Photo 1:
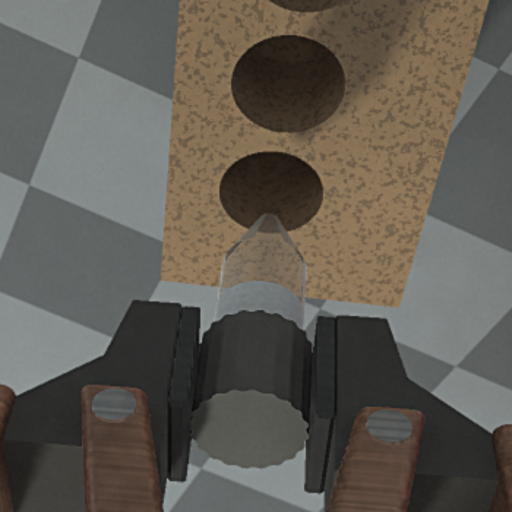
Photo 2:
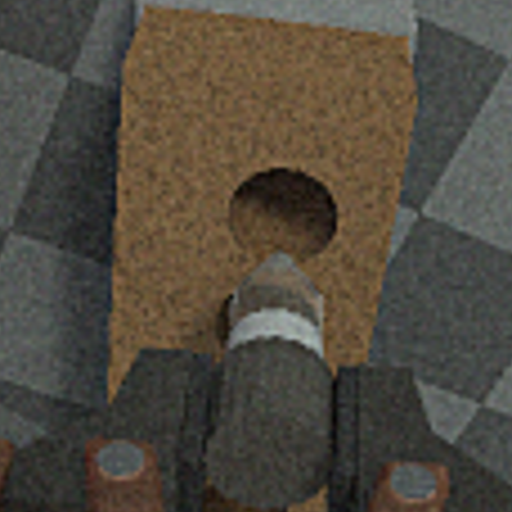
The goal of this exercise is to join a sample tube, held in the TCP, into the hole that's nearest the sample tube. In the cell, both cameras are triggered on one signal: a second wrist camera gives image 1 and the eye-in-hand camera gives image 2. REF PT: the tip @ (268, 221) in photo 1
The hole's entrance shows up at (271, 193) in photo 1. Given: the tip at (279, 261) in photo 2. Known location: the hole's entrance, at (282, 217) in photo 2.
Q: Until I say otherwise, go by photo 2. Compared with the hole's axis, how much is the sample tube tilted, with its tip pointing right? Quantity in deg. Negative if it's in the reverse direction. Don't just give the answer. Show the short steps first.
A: Tip at (279, 261)
30 mm back along its center line: (271, 415)
If it were straight, that would be at (267, 409)
The difference has a component of 3.8 px right
At about 9.23 px/mm, that's 3.8 / 9.23 = 0.4 mm
Its back end leans asin(0.4 / 30) = 1° that way, so its tip points left
Answer: -1
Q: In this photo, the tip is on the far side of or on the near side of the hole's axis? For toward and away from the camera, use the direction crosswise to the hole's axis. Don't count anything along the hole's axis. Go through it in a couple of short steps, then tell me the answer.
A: Photo 2: tip at (279, 261), hole at (282, 217)
Photo 1: tip at (268, 221), hole at (271, 193)
Let g be the gap along the axis, d the offset away from photo 2's camera, and s the offset to the right in photo 2
s ≈ 0.0 mm
In photo 2 it looks 5.5 mm out along the axis: 0.5 g + 0.87 d = 5.5
In photo 1 it looks 3.7 mm out along the axis: 0.63 g - 0.78 d - 0.01 s = 3.7
Solving: g = 8.0 mm, d = 1.7 mm
Answer: Far side
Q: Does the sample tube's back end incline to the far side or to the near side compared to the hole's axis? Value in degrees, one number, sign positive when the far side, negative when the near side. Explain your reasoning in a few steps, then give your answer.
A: If it were straight, the sample tube would be seen about 32° from end-on
It's seen about 34° from end-on
Its back end leans 34 - 32 = 2° to the far side, so its tip points to the near side
Answer: +2
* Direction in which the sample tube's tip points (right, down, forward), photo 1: [0.12, -0.73, 0.67]
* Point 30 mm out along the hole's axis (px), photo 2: (272, 352)
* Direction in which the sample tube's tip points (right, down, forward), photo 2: [0.09, -0.67, 0.74]
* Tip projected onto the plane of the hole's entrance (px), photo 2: (281, 229)
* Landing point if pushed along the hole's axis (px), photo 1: (271, 183)
